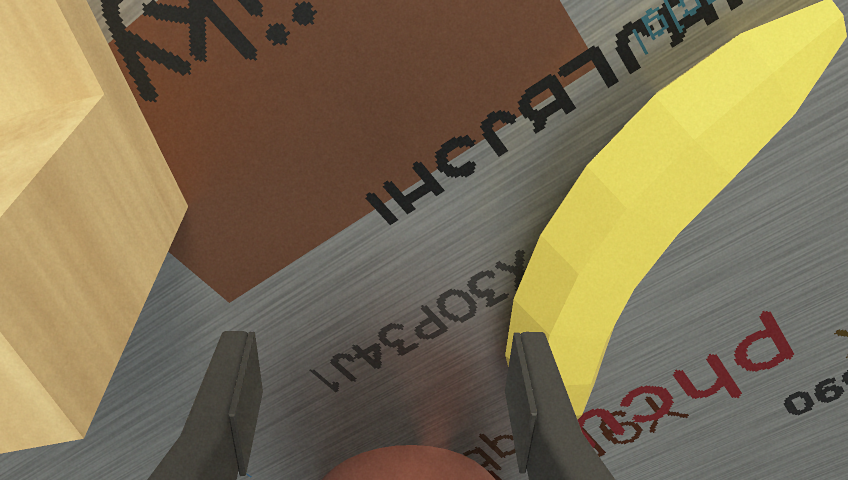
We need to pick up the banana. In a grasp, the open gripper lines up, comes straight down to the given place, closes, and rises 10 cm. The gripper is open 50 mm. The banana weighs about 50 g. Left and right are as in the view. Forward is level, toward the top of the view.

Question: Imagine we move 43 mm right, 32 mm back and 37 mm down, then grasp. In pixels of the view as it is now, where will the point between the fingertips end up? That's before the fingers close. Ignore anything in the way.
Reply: (547, 343)

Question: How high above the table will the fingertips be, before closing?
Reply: 8 mm

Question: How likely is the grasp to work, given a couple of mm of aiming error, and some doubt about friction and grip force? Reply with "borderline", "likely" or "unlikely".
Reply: likely
